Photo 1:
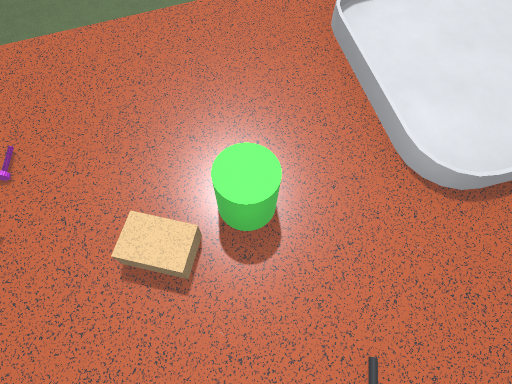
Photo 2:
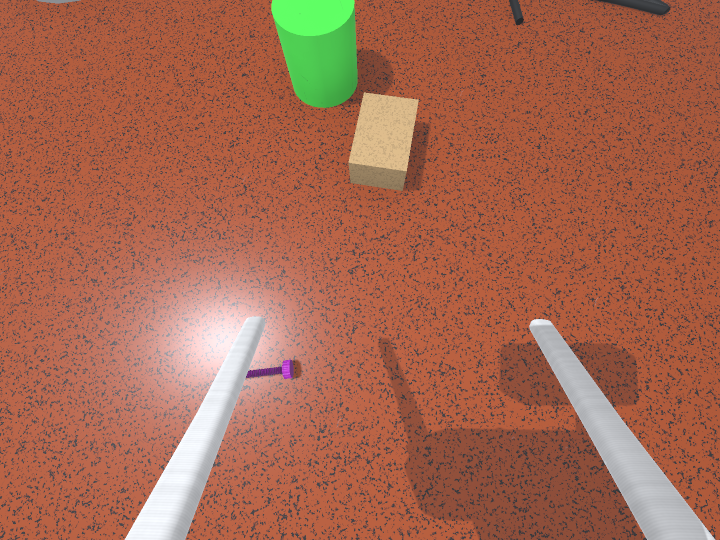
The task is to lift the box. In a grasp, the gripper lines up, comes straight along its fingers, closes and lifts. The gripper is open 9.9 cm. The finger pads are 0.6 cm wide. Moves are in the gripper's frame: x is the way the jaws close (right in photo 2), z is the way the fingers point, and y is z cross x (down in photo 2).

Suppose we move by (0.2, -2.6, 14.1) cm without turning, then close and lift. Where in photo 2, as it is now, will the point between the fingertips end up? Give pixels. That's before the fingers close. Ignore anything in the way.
(387, 151)

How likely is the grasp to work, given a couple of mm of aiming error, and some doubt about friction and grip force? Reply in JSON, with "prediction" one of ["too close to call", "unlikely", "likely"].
{"prediction": "unlikely"}

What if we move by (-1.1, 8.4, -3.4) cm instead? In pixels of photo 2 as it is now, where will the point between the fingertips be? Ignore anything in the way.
(365, 513)

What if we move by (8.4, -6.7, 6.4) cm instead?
(599, 96)
